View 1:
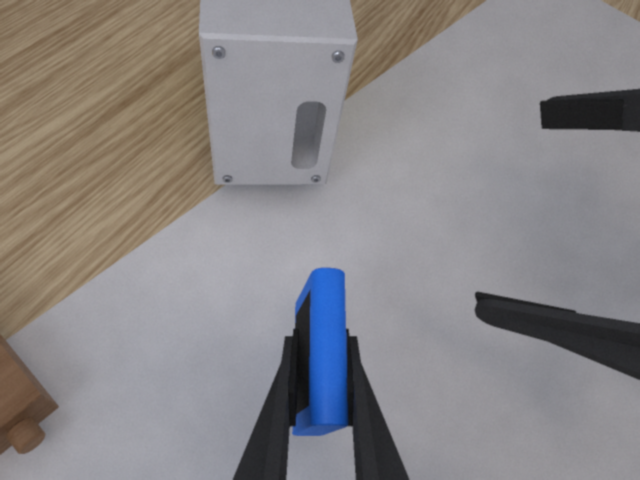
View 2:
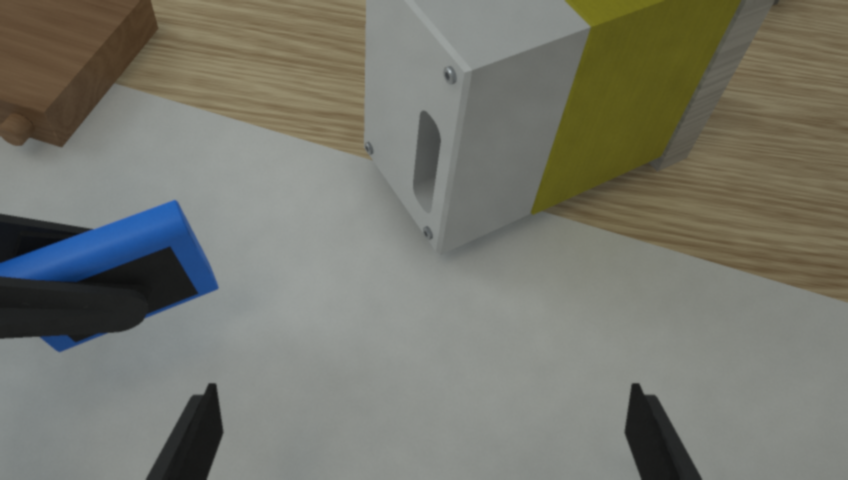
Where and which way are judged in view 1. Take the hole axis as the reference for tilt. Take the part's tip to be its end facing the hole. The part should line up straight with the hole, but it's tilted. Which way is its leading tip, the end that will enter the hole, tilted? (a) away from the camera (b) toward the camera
b
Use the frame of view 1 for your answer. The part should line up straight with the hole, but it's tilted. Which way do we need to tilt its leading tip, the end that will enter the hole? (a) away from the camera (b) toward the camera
a
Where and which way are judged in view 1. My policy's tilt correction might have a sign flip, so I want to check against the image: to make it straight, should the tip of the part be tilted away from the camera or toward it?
The tip should be tilted away from the camera.
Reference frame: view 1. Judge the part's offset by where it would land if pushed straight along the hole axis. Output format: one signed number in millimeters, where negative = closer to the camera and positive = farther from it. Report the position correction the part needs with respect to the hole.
1
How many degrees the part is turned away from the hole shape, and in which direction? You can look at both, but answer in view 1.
5° clockwise
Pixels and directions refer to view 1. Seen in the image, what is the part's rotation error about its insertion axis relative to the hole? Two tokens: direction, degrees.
clockwise 5
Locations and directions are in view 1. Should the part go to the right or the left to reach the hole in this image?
The right
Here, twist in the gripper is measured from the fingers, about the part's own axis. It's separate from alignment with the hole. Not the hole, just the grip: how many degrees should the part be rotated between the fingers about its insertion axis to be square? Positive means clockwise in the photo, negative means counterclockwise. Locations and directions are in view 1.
-12°
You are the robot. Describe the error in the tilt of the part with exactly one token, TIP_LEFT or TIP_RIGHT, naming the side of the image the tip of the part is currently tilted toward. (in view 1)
TIP_RIGHT
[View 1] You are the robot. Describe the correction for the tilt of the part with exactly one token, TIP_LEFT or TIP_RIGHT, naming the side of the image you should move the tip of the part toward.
TIP_LEFT
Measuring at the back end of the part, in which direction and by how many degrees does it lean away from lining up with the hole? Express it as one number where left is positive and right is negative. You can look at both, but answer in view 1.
+6°
